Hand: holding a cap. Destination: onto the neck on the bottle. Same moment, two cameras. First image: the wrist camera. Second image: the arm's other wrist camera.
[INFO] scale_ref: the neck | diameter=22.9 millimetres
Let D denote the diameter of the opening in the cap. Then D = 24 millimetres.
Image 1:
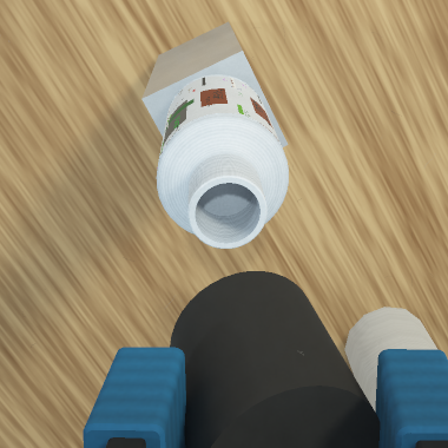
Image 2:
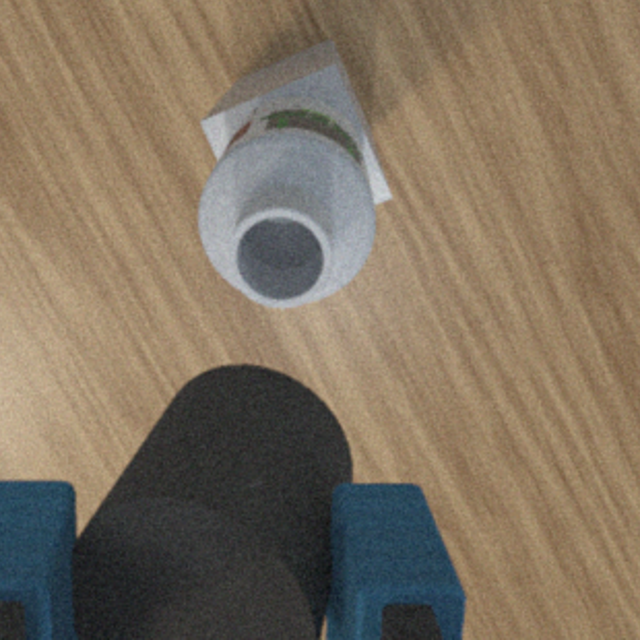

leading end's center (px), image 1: (244, 336)
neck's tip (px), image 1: (227, 213)
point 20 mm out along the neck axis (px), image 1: (232, 247)
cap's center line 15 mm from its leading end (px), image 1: (266, 396)
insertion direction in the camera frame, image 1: [-0.14, -0.23, 0.96]
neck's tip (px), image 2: (279, 259)
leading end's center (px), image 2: (254, 454)
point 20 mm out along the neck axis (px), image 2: (273, 296)
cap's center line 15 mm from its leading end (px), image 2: (223, 526)
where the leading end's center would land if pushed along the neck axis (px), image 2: (279, 280)
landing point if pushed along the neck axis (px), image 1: (226, 197)
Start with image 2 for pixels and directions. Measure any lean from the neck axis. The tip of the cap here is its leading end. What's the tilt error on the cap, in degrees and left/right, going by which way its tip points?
9° right
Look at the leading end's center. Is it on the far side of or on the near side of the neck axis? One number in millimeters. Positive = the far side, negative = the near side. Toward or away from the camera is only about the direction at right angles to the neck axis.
5
